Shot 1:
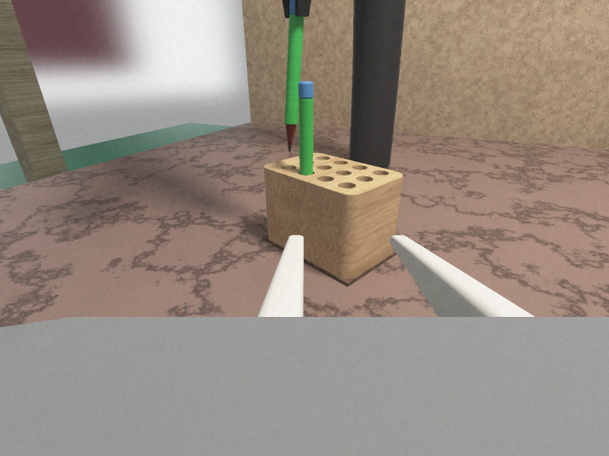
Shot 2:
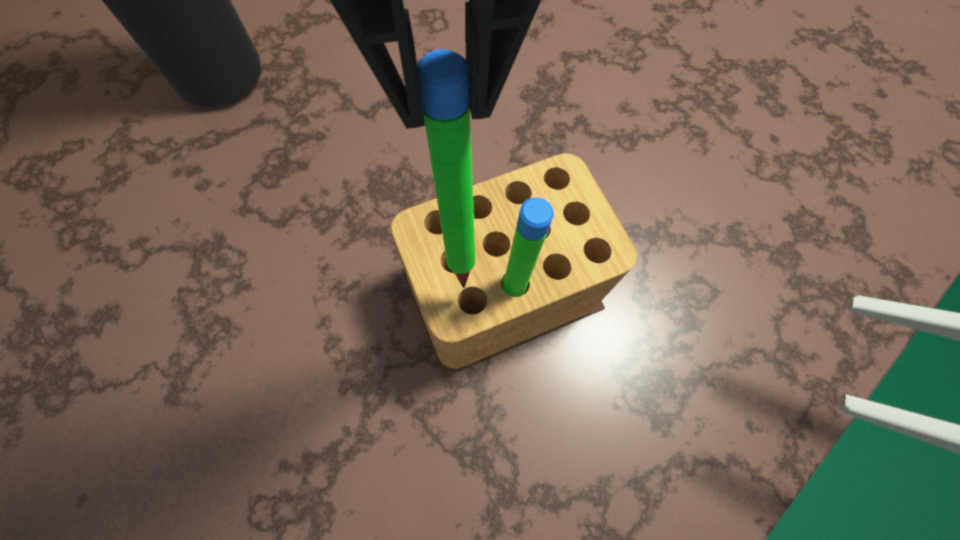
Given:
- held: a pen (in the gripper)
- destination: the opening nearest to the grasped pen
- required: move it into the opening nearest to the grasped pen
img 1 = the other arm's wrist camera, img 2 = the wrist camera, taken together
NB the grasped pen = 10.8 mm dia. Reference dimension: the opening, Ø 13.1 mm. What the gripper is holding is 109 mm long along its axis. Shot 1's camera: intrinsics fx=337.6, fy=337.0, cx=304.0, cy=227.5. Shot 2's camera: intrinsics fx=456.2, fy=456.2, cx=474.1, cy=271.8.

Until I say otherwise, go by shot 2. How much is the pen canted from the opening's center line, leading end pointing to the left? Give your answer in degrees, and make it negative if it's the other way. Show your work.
Leading end at (463, 286)
50 mm back along its center line: (457, 221)
If it were straight, that would be at (463, 235)
The difference has a component of 6.1 px to the left
At about 3.13 px/mm, that's 6.1 / 3.13 = 1.9 mm
Its tail end leans asin(1.9 / 50) = 2° that way, so its leading end points to the right
Answer: -2
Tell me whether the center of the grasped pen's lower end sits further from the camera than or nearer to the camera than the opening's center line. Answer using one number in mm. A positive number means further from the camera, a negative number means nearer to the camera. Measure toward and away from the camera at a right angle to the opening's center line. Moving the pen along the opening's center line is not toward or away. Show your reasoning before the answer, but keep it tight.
Shot 2: leading end at (463, 286), opening at (472, 300)
Shot 1: leading end at (289, 152), opening at (288, 167)
Let g be the gap along the axis, d the offset away from shot 2's camera, and s the offset to the right in shot 2
s ≈ -3.9 mm
In shot 2 it looks 5.5 mm out along the axis: 0.3 g + 0.95 d + 0.03 s = 5.5
In shot 1 it looks 12.5 mm out along the axis: 0.96 g + 0.09 d - 0.27 s = 12.5
Solving: g = 11.7 mm, d = 2.2 mm
Answer: 2.2
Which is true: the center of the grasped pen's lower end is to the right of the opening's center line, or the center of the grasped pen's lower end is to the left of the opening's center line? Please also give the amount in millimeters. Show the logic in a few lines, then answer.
Leading end at (463, 286), opening at (472, 300)
Gap along the axis ≈ 11.7 mm
Pushed straight in, it lands at (463, 295)
Its miss has a component of 8.8 px to the left
Scale that way ≈ 2.26 px/mm
Offset = 8.8 / 2.26 = 3.9 mm
Answer: Left, 3.9 mm
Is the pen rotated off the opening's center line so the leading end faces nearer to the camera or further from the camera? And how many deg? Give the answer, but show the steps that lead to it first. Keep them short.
If it were straight, the pen would be seen about 19° from end-on
It's seen about 25° from end-on
Its tail end leans 25 - 19 = 6° further from the camera, so its leading end points nearer to the camera
Answer: Nearer, 6 degrees
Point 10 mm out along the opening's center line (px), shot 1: (288, 155)
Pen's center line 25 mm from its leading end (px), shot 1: (291, 121)
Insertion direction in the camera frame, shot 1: [0.01, 0.89, 0.45]
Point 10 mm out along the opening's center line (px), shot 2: (472, 293)
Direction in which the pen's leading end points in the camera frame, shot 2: [0.02, 0.45, 0.89]
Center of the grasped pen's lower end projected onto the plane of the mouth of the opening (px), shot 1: (289, 166)
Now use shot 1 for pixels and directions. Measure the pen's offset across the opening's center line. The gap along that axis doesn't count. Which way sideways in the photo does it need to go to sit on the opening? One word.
left
